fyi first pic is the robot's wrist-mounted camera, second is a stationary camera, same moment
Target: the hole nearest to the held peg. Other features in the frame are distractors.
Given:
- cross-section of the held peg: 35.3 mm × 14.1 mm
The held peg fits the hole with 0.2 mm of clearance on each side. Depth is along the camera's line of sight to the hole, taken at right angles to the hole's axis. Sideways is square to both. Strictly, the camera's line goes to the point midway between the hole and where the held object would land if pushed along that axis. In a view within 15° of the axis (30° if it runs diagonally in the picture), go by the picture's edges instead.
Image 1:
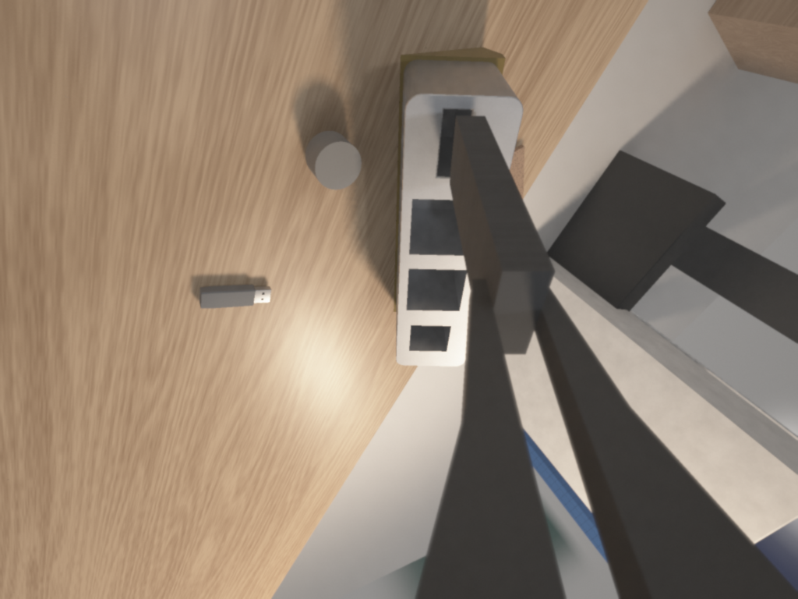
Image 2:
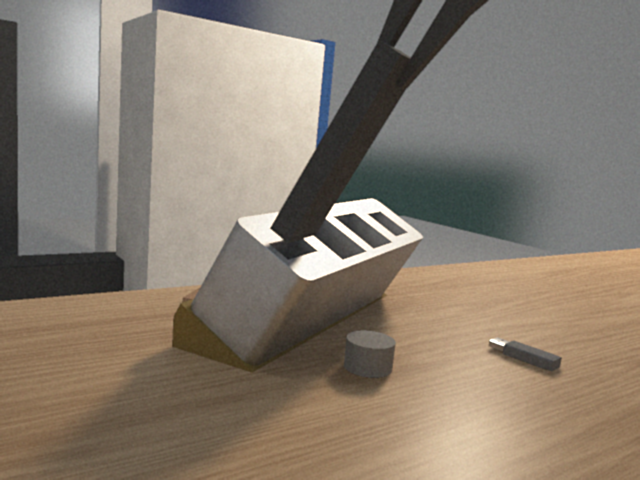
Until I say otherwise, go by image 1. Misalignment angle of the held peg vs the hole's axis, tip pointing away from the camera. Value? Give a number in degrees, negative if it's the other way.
0
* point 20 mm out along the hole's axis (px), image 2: x=311, y=220
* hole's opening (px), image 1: x=453, y=145
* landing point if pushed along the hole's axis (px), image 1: x=464, y=146

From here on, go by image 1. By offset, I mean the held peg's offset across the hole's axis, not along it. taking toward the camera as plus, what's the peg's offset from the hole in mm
-2.2 mm
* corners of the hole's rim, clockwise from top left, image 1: x=443, y=109, x=472, y=110, x=462, y=177, x=436, y=177
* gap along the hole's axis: 7.1 mm
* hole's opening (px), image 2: x=294, y=247
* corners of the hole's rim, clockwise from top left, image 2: x=269, y=243, x=300, y=236, x=317, y=250, x=288, y=259
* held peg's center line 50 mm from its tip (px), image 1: x=480, y=201
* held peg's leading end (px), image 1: x=466, y=151
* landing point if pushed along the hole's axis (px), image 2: x=287, y=241
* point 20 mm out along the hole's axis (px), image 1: x=457, y=162

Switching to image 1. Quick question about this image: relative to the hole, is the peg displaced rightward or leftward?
It's displaced rightward.

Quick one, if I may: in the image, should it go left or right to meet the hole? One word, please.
left
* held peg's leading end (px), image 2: x=293, y=232
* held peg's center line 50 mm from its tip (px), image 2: x=335, y=161

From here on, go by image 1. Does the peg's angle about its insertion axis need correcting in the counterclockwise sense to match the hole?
No.

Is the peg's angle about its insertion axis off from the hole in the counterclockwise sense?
Yes.

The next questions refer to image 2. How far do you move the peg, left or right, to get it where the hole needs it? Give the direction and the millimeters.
5.4 mm right

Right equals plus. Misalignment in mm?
-5.4 mm
